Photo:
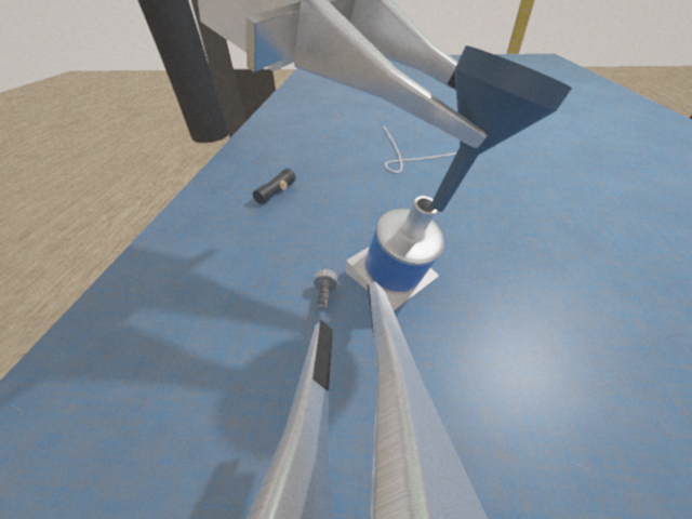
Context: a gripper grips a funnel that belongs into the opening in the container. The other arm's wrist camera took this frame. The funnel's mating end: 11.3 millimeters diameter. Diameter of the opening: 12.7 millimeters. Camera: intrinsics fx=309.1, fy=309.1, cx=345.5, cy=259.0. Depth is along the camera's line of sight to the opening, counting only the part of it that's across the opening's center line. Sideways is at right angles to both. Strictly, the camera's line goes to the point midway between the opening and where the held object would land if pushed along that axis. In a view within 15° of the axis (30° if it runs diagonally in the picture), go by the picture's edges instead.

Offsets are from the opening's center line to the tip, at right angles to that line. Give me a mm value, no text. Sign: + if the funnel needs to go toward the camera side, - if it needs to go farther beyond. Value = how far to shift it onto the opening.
-4.6

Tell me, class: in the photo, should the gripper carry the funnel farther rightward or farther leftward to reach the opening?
It should carry it farther leftward.

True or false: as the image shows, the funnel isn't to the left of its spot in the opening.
True

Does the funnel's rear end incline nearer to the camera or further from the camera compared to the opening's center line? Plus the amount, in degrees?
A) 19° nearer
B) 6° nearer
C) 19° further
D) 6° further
C

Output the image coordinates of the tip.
[436, 207]

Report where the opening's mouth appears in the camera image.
[426, 204]

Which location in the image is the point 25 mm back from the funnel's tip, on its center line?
[457, 170]

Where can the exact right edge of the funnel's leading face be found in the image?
[443, 211]

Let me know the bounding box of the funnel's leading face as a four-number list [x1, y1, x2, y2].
[429, 203, 443, 211]

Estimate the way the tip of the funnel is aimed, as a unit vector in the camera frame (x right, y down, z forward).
[-0.31, 0.75, 0.59]

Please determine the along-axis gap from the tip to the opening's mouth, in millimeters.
5.2

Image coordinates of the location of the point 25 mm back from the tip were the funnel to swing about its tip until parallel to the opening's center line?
[454, 176]
